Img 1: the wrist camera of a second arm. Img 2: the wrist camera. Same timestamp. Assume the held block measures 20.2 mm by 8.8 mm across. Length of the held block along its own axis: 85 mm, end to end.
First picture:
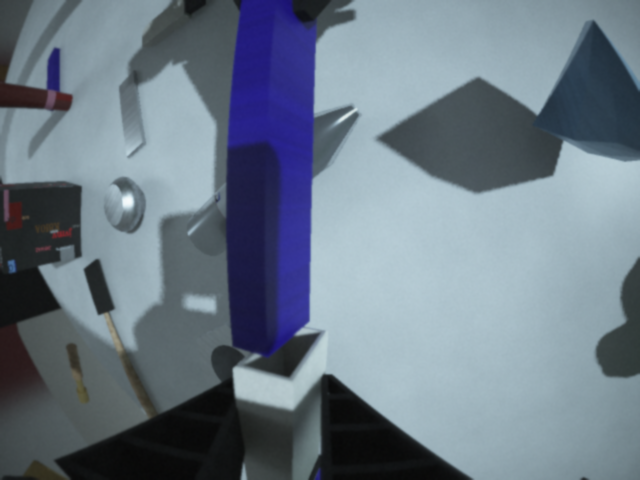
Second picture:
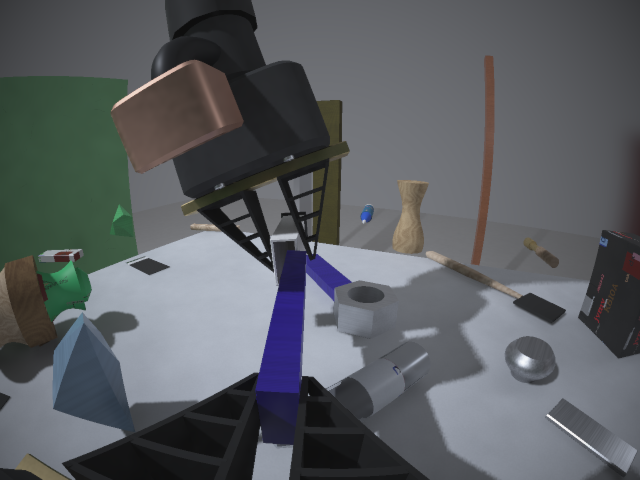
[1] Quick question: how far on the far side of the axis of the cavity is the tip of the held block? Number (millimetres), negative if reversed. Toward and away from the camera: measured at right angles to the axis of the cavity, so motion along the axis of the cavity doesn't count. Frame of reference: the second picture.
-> 2
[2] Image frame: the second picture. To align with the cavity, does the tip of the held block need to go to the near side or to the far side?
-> Near side
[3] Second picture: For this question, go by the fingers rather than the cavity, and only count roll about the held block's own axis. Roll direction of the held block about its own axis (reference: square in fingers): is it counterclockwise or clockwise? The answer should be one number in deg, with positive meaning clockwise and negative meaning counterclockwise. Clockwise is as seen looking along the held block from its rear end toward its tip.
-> 0
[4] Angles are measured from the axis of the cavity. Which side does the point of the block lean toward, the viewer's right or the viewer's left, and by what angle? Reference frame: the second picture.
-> The viewer's left, 2°
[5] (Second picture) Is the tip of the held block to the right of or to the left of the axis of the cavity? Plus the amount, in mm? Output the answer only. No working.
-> 6 mm right
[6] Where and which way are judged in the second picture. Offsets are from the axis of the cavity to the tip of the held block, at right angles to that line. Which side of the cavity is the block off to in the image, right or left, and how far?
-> Right, 6 mm
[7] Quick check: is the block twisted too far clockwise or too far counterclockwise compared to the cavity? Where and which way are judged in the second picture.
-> clockwise
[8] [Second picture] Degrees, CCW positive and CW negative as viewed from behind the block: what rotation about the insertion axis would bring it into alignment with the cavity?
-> 6°
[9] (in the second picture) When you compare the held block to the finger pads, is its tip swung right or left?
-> Left
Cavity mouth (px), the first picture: (286, 347)
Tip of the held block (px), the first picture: (274, 333)
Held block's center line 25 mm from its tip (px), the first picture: (272, 224)
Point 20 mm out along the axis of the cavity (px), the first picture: (288, 255)
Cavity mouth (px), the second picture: (285, 263)
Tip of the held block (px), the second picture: (296, 270)
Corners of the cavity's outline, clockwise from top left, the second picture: (272, 241), (294, 240), (298, 283), (278, 283)
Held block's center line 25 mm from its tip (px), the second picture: (293, 296)
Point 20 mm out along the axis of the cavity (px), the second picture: (279, 281)
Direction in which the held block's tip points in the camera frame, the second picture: [-0.02, -0.30, 0.95]
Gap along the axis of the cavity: 0 mm
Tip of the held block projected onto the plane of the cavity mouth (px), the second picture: (296, 270)
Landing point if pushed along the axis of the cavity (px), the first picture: (274, 335)
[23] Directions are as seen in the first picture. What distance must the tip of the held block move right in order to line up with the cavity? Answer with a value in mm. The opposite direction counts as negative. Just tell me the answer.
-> 3
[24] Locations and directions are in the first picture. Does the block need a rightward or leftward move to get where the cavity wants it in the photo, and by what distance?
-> Rightward, 3 mm
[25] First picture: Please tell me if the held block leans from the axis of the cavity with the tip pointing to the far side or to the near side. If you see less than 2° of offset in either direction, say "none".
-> none
